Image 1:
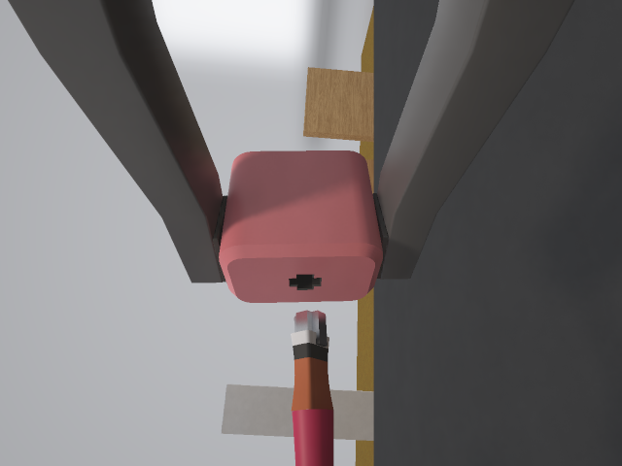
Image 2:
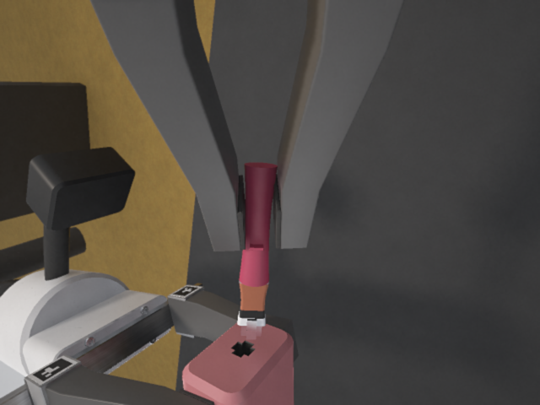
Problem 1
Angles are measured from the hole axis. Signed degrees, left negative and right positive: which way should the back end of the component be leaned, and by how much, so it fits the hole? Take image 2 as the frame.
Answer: -5°

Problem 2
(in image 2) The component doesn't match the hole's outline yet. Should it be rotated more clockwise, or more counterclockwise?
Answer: It should be rotated more clockwise.

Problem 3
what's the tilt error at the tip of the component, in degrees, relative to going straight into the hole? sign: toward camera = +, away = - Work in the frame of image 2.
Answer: -4°

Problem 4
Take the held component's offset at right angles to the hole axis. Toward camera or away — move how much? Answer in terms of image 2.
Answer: 1.5 mm away from the camera.

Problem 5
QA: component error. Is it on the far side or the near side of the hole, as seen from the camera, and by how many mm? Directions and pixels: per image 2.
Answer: Near side, 1.5 mm

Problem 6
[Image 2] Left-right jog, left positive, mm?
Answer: 3.6 mm

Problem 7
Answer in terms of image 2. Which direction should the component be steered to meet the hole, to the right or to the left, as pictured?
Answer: It should be steered to the left.
